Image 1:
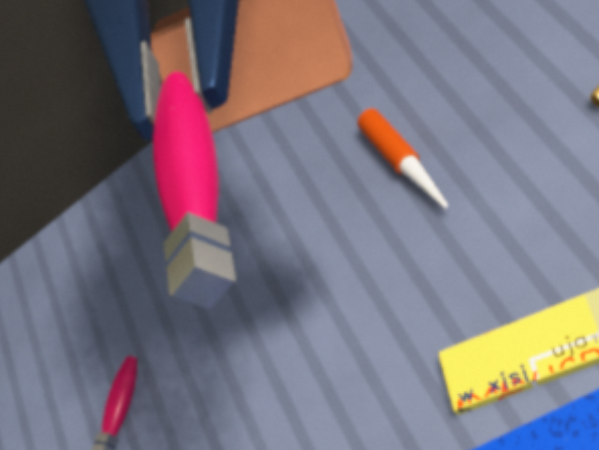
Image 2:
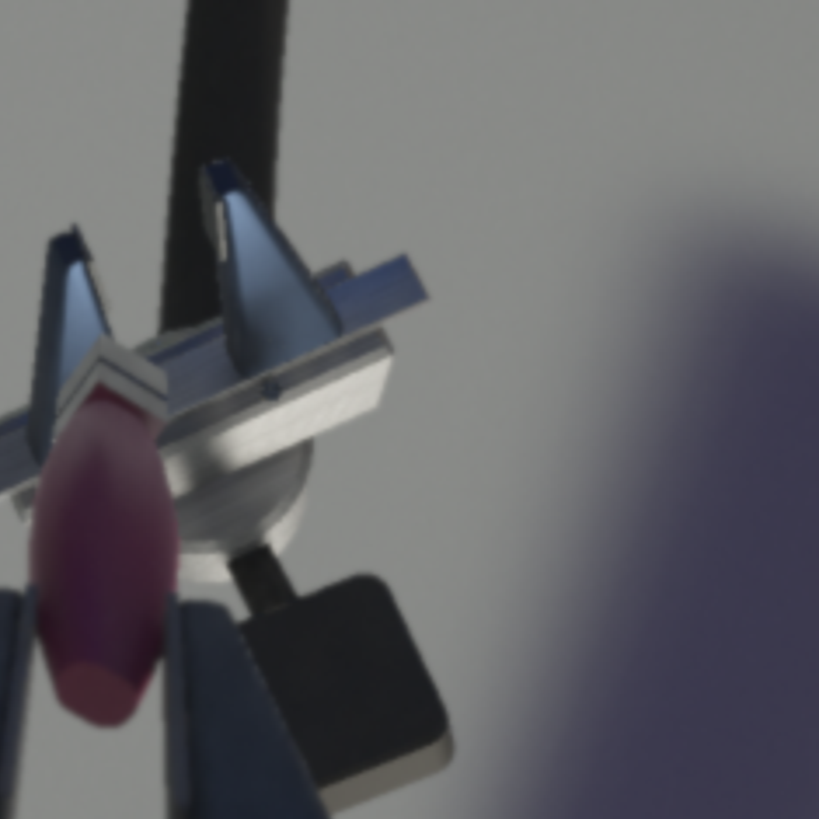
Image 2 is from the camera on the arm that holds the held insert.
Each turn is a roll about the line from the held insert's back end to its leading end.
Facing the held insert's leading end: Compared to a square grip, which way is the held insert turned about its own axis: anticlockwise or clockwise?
anticlockwise
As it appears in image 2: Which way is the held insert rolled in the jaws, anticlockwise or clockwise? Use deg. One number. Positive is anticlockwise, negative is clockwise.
-30.5
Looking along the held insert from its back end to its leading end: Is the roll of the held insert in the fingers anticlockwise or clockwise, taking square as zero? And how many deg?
clockwise, 30.5°
